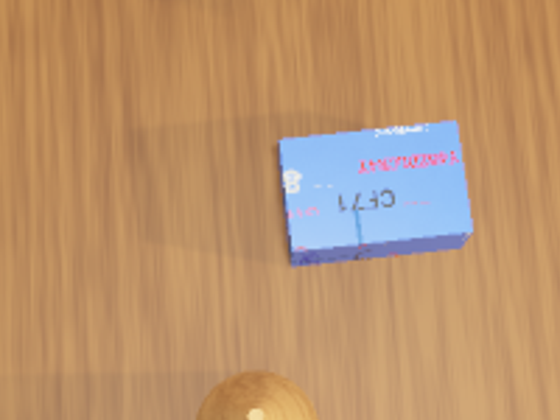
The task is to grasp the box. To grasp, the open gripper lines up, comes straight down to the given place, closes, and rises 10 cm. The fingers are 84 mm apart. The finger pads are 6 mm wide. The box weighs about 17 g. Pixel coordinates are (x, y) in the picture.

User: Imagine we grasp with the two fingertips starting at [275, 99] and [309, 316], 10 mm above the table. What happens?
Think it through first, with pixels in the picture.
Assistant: Way in: clear.
The fingers overlap it by 16 mm from their tips.
Width at the pads: 41 mm
Once gripped, the pads press on it head-on.
Weight: about 17 g
Center of mass: [372, 195], 31 mm horizontally from the middle of where it's gripped
The pads can hold that.
Answer: It's held firmly, and lifts cleanly.
